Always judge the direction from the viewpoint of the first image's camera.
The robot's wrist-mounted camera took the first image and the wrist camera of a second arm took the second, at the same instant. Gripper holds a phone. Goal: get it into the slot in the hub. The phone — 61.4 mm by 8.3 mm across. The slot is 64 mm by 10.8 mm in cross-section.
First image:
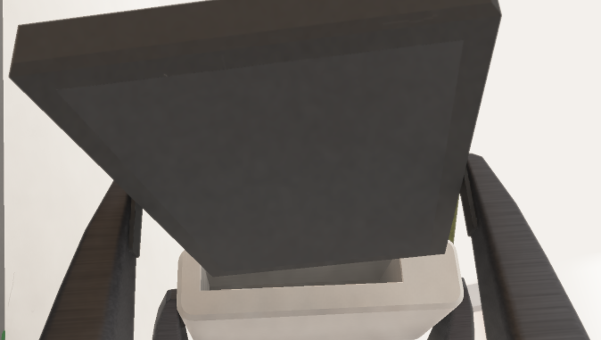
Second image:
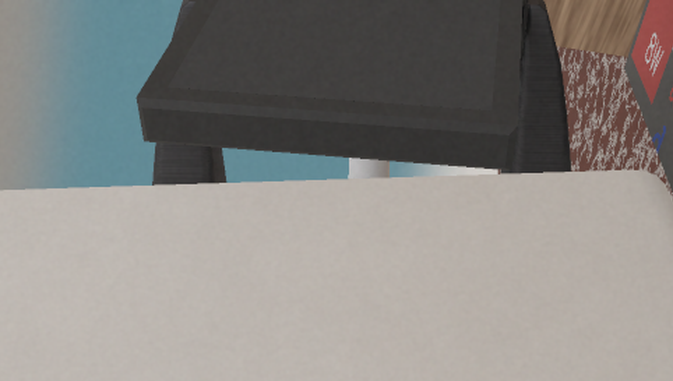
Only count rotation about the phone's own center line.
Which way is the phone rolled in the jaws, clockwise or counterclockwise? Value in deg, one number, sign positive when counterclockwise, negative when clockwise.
0
